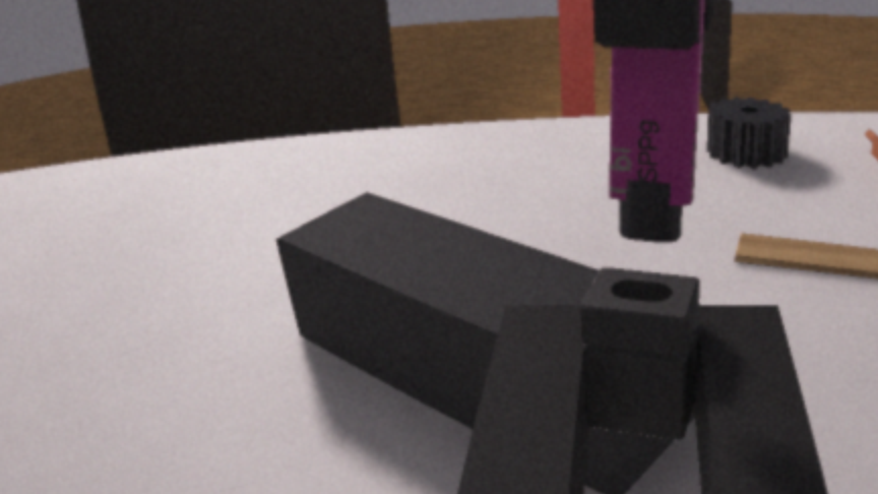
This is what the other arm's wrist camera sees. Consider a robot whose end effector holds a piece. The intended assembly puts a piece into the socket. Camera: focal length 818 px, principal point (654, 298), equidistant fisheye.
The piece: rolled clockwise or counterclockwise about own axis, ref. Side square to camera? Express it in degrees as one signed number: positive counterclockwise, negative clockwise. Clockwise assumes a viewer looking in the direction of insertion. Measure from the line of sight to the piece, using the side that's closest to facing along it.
-11

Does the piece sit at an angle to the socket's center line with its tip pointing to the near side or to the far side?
near side

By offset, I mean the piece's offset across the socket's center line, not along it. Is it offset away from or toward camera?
Toward

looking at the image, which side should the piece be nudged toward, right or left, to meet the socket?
left

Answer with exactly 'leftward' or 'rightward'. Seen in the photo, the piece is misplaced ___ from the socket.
rightward

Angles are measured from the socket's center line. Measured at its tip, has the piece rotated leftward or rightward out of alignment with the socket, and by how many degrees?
Leftward, 2°

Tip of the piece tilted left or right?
Left
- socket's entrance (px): (641, 290)
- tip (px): (649, 235)
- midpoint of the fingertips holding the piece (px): (657, 34)
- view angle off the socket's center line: 58°
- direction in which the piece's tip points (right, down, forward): [-0.04, 0.91, 0.42]
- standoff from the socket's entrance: 1.06 cm
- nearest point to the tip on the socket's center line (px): (640, 226)
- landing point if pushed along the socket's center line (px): (650, 300)
